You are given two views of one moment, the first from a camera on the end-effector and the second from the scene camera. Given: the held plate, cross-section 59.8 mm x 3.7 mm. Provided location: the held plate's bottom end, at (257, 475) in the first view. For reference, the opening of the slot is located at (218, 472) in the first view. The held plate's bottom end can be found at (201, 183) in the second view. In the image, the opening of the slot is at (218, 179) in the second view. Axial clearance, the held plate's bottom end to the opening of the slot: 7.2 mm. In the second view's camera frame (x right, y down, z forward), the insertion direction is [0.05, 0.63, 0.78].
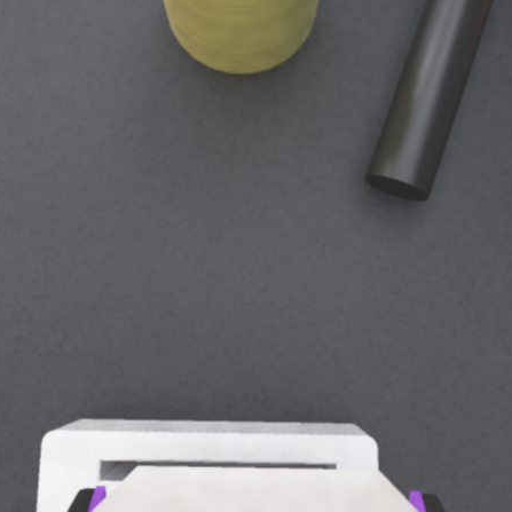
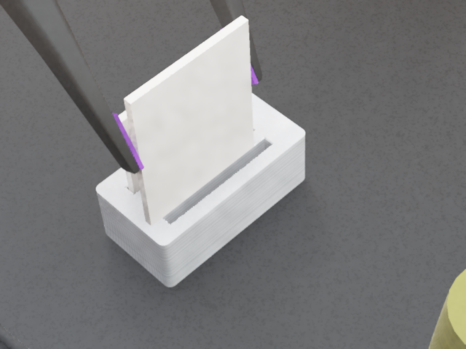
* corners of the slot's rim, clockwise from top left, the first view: (100, 460), (336, 464), (337, 485), (98, 481)
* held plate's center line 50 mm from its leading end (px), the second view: (192, 103)
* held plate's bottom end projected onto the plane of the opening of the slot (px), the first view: (258, 471)
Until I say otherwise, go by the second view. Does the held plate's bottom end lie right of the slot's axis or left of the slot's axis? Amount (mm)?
left, 8 mm
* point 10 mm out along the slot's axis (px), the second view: (217, 164)
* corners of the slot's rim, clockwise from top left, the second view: (162, 217), (264, 137), (272, 143), (170, 223)
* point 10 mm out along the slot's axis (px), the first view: (215, 479)
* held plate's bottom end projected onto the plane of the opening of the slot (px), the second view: (202, 193)
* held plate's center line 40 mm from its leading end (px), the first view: (257, 510)
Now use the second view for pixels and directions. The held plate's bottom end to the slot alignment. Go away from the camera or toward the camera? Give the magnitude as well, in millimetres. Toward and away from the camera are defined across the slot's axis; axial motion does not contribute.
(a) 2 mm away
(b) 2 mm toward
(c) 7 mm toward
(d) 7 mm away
d
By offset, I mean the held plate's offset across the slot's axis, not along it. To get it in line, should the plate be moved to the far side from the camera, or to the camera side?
To the far side from the camera, 7 mm.
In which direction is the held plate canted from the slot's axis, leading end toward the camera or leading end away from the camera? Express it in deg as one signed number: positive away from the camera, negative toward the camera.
0
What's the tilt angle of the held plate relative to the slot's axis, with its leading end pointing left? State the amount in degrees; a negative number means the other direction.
0
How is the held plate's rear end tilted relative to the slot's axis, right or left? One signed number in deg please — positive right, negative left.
0
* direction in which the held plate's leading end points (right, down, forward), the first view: [0.01, 0.23, 0.97]
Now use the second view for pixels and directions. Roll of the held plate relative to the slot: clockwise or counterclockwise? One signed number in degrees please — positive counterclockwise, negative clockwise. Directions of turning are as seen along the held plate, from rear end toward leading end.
0
